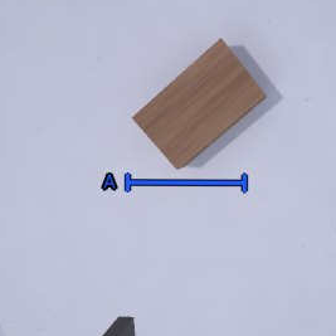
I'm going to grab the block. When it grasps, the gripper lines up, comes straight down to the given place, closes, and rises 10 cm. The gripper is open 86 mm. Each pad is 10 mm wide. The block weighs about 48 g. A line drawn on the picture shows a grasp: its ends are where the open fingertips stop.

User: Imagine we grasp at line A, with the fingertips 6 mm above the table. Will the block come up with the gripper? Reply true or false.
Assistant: false
